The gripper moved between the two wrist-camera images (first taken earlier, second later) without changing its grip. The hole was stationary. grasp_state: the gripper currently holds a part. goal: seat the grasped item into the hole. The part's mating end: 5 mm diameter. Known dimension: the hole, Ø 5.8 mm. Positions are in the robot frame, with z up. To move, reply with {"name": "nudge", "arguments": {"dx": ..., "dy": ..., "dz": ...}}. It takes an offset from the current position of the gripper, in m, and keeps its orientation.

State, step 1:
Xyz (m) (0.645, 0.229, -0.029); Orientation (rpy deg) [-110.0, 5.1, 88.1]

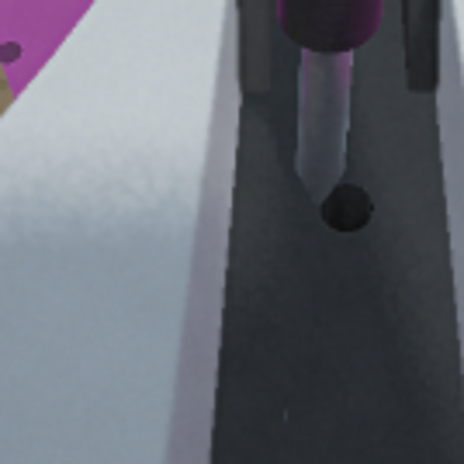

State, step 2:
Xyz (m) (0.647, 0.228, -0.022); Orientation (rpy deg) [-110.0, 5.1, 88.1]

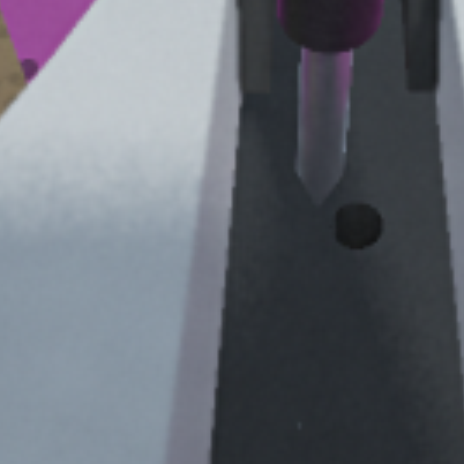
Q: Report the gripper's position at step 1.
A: (0.645, 0.229, -0.029)
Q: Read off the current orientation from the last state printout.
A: [-110.0, 5.1, 88.1]
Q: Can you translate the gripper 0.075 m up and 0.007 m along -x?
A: {"name": "nudge", "arguments": {"dx": -0.007, "dy": 0.000, "dz": 0.075}}
